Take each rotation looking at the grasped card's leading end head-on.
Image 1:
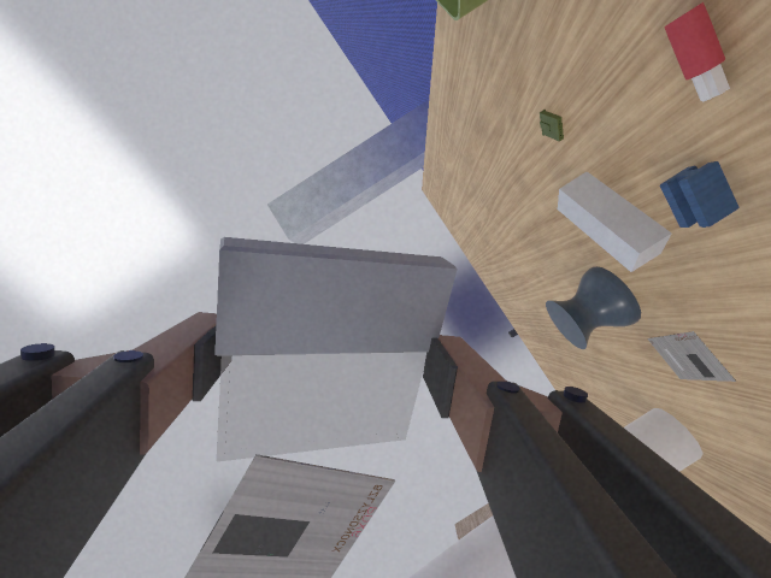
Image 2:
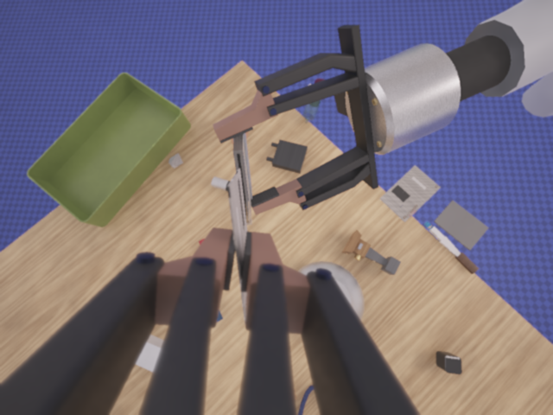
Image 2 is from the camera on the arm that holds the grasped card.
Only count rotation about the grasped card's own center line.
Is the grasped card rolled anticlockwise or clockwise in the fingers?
clockwise
